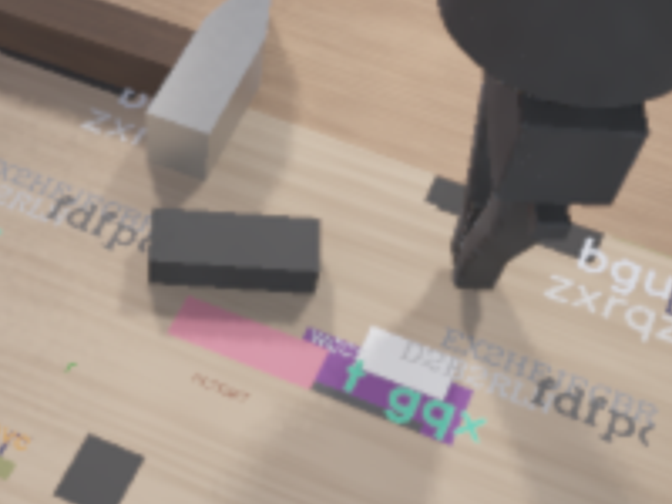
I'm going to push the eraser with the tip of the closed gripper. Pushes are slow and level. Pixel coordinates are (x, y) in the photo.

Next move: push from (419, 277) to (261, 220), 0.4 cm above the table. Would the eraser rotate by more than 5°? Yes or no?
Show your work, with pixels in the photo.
In the photo, it goes mostly left.
The center of mass is at (233, 250).
The push's line passes above the center of mass.
Pushing left, above the center of mass, turns it counterclockwise.
Answer: Yes
